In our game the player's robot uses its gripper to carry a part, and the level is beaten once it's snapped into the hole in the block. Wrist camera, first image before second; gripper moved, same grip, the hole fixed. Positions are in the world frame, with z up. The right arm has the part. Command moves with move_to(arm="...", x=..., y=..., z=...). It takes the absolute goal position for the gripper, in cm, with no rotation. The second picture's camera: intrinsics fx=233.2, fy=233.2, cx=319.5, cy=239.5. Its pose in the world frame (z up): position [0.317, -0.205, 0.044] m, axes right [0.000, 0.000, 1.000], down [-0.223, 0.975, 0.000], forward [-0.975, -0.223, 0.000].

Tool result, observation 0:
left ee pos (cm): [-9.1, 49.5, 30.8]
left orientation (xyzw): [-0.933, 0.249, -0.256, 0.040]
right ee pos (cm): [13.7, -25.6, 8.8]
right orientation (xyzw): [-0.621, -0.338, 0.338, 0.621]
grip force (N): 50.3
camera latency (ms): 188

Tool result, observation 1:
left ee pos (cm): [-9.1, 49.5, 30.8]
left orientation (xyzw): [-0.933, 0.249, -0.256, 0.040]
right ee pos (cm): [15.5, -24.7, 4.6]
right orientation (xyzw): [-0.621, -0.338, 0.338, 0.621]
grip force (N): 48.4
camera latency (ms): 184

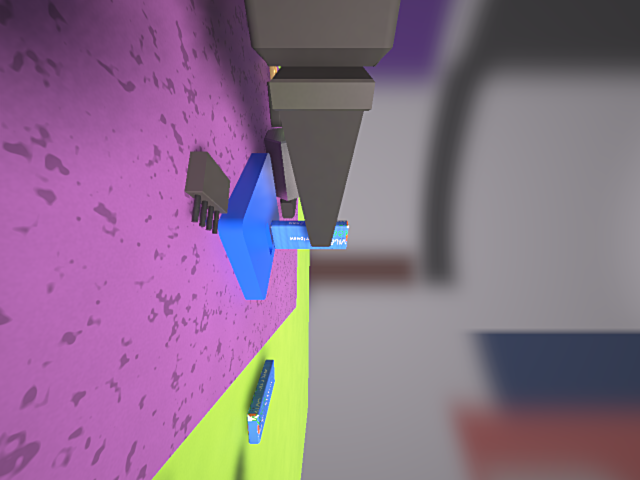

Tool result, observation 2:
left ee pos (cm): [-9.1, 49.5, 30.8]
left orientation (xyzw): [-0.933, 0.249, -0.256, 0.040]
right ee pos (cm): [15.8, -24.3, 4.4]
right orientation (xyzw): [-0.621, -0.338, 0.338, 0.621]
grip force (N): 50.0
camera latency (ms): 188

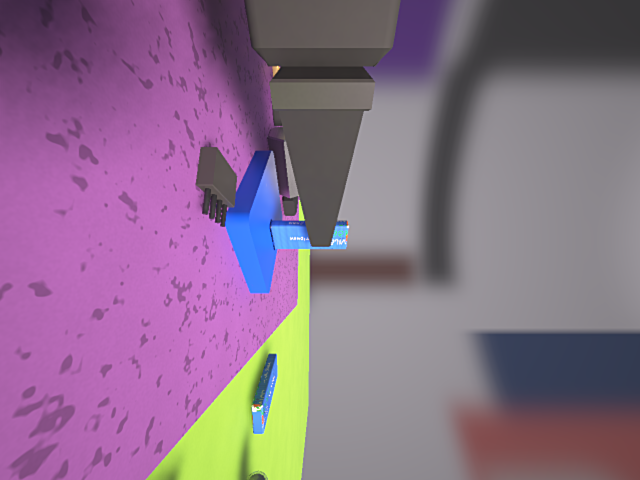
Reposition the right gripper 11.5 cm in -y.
move_to(arm="right", x=15.8, y=-35.8, z=4.4)
